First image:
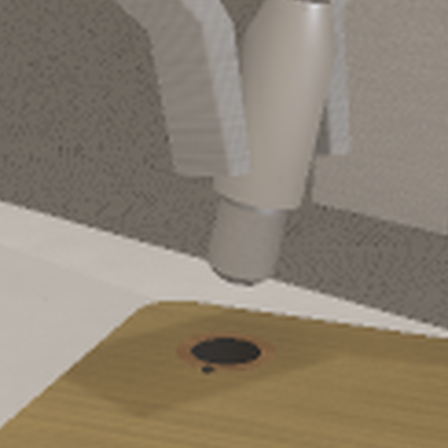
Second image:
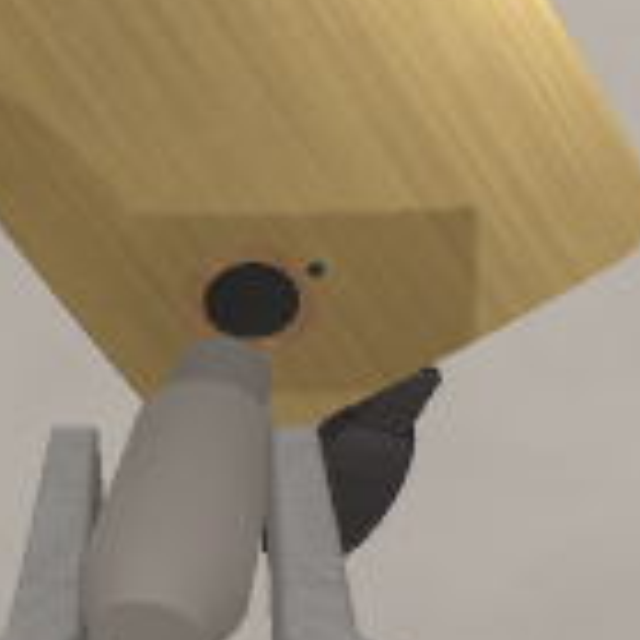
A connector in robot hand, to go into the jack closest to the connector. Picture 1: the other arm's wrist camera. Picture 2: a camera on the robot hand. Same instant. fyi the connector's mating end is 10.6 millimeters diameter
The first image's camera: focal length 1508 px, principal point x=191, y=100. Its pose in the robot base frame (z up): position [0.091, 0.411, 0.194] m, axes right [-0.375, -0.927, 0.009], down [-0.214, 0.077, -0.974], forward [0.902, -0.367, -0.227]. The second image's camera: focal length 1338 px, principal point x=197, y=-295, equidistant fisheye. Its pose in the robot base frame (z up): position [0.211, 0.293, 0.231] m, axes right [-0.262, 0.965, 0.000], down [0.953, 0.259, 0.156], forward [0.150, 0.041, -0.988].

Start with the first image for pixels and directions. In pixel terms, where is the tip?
x=237, y=276

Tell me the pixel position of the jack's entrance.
x=226, y=351

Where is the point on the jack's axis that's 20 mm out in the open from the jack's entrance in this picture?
x=228, y=230

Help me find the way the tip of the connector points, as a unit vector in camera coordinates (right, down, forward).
[-0.20, 0.95, 0.24]

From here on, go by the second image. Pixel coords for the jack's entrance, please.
x=251, y=301

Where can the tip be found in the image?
x=223, y=371

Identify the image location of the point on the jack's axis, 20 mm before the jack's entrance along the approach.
x=258, y=409

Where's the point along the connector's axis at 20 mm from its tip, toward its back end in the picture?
x=196, y=471

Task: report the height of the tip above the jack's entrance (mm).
11 mm

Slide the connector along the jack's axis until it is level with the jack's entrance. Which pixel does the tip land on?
x=222, y=312

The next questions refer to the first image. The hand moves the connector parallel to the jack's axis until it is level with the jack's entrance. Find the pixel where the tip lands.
x=236, y=343

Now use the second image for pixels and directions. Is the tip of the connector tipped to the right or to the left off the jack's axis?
right

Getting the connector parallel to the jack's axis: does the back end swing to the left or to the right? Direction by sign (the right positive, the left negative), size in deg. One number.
8

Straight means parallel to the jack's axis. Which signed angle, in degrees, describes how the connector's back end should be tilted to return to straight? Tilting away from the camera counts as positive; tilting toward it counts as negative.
+8°

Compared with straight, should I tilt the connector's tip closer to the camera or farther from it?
Closer to the camera.

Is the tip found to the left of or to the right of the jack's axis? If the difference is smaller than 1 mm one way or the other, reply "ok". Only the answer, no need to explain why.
left
